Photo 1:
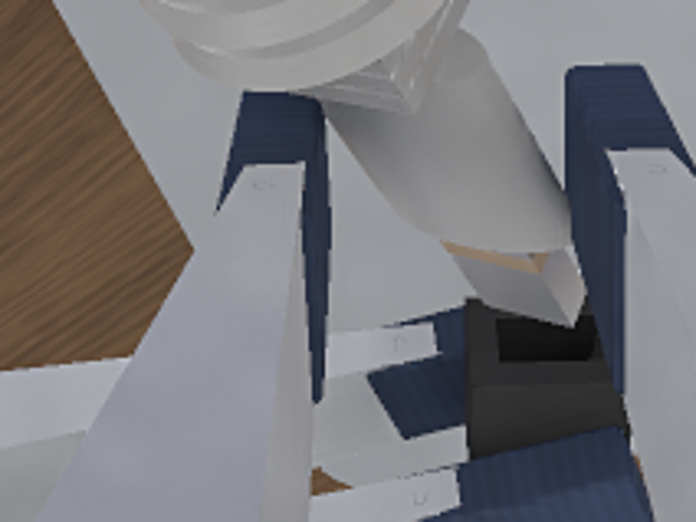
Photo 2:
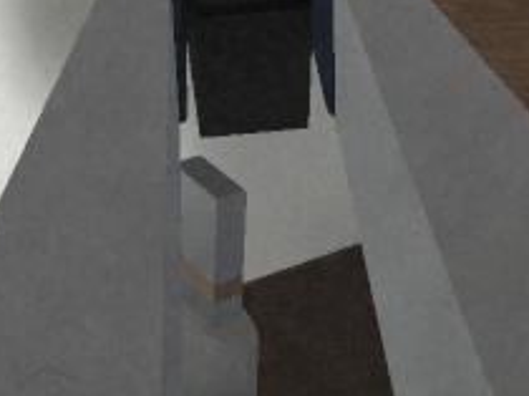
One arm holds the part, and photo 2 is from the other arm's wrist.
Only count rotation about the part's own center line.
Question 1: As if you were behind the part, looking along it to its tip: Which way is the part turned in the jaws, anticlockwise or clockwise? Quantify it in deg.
clockwise, 27 degrees
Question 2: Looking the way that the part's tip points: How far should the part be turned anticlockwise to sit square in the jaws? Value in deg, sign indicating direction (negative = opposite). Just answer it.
27
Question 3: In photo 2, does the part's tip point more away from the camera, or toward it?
toward
